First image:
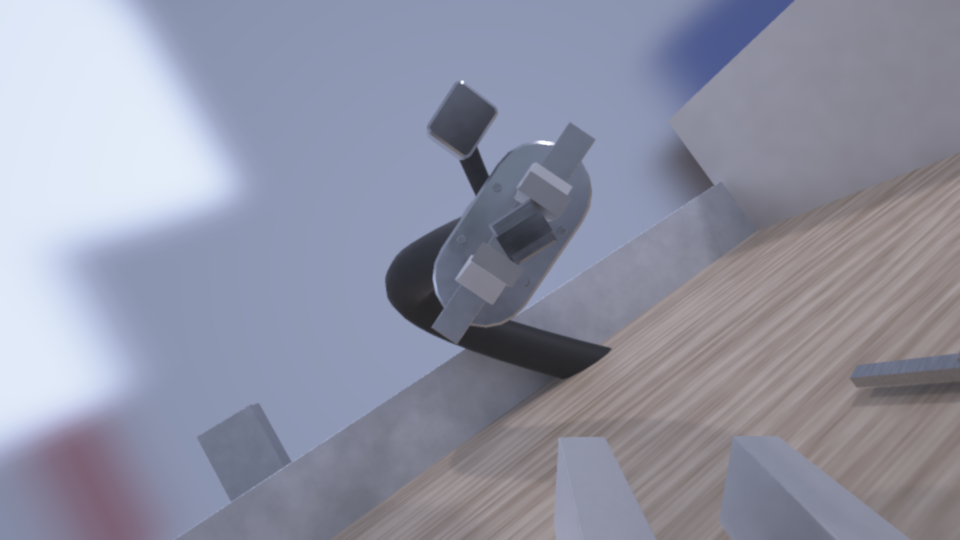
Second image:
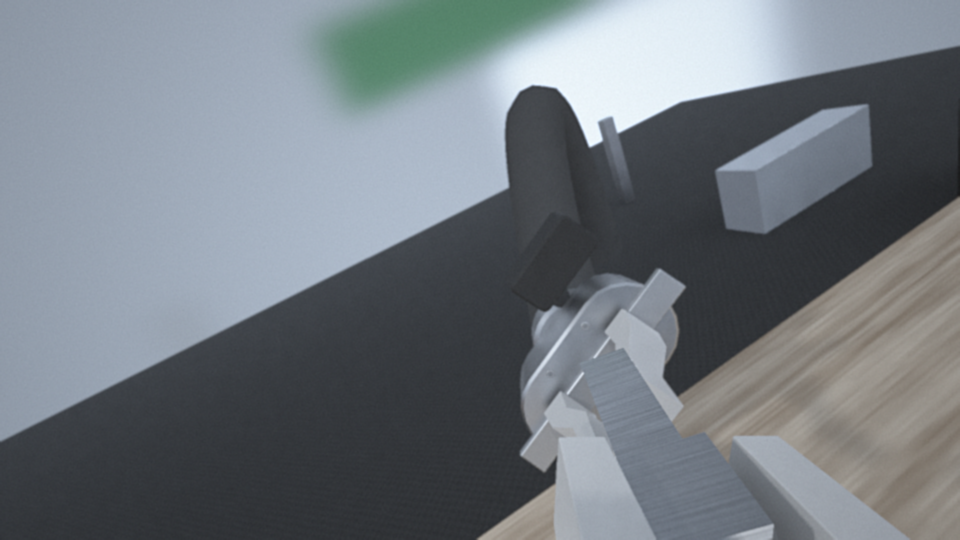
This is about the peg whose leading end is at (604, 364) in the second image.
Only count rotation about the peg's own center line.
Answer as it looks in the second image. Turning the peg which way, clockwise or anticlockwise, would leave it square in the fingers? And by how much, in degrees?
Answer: 24° clockwise
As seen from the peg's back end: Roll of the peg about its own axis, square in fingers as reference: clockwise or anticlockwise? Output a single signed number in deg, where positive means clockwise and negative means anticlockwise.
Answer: -24
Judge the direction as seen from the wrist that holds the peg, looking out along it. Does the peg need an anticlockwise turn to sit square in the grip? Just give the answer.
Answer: no
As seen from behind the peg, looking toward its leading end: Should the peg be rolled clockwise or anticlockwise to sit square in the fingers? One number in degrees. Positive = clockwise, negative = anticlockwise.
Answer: 24
